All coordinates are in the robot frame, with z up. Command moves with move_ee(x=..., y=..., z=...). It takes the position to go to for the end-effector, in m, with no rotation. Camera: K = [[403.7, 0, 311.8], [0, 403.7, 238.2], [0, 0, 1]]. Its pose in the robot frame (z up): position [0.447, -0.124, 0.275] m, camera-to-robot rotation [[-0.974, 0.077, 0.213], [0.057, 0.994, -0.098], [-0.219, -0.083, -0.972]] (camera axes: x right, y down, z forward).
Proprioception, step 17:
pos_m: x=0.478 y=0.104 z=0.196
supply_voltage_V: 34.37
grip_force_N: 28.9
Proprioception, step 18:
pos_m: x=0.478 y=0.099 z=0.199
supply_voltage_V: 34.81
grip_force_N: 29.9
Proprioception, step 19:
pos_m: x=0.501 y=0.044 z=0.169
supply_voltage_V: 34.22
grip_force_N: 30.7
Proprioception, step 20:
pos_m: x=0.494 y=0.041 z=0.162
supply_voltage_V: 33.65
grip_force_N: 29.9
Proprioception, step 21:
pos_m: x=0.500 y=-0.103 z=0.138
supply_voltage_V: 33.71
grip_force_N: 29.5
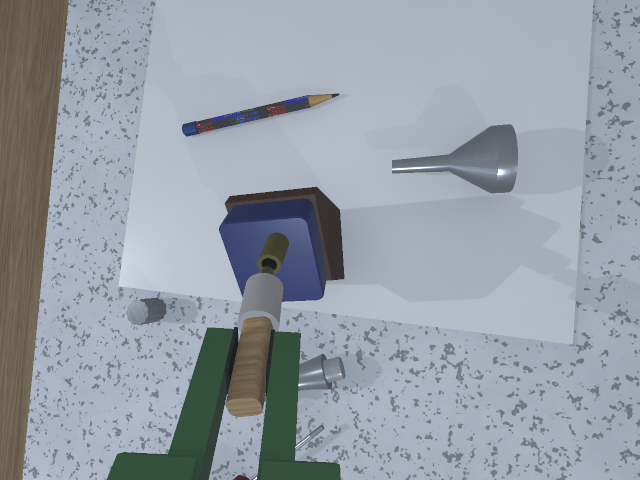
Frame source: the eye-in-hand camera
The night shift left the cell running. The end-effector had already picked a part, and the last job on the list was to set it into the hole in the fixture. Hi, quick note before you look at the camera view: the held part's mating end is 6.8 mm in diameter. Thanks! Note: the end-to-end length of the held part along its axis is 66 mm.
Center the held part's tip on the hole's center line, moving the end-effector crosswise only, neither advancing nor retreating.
move_ee(x=0.499, y=-0.104, z=0.139)
